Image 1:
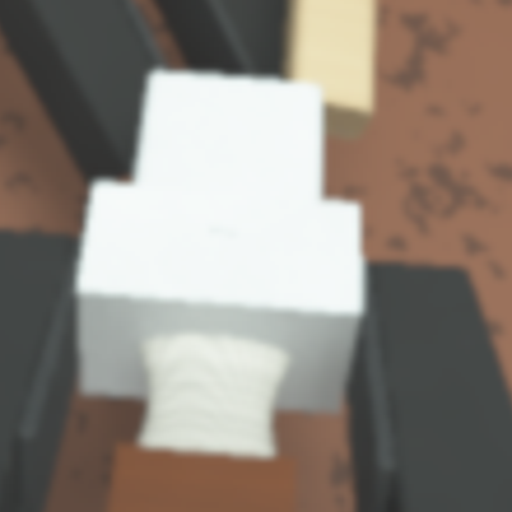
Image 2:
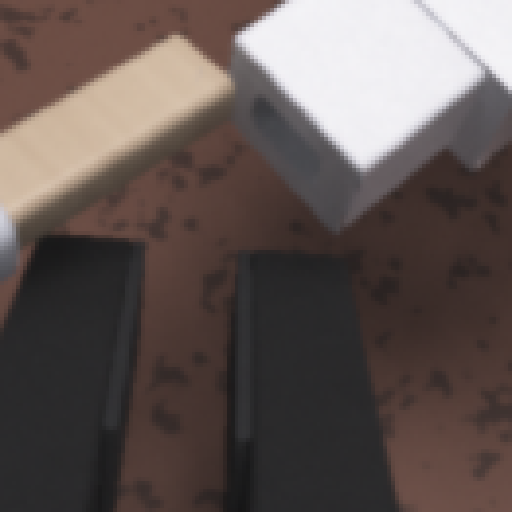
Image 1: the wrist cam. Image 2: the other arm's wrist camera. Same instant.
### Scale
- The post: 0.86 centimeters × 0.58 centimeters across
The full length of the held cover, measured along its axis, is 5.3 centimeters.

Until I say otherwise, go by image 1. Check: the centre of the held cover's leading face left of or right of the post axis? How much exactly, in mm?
Left, 9.5 mm
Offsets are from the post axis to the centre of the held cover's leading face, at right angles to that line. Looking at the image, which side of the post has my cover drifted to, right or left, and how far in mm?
Left, 9.5 mm
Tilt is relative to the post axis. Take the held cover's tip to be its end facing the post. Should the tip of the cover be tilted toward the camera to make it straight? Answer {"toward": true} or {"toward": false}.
{"toward": true}
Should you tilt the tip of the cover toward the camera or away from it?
toward
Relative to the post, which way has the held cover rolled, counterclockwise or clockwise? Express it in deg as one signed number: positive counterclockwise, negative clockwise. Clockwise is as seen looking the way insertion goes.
11
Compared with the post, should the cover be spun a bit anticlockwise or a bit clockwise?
clockwise
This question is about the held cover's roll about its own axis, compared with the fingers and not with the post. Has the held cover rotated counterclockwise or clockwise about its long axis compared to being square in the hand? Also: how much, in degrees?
0°
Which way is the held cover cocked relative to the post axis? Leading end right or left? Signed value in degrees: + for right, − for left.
0
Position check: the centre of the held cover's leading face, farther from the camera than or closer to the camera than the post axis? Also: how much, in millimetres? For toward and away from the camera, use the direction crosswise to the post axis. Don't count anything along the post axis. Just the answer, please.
Closer, 0.6 mm
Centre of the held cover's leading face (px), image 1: [232, 126]
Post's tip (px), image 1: [326, 118]
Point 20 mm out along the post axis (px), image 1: [320, 295]
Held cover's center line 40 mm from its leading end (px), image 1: [204, 483]
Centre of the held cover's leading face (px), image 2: [285, 139]
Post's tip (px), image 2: [201, 78]
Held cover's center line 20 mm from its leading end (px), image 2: [438, 25]
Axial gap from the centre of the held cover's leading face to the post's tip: 2.0 mm
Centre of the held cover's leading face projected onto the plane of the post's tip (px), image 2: [269, 150]
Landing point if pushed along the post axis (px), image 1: [233, 109]
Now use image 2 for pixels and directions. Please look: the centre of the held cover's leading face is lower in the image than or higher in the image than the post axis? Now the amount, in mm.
Lower, 8.8 mm
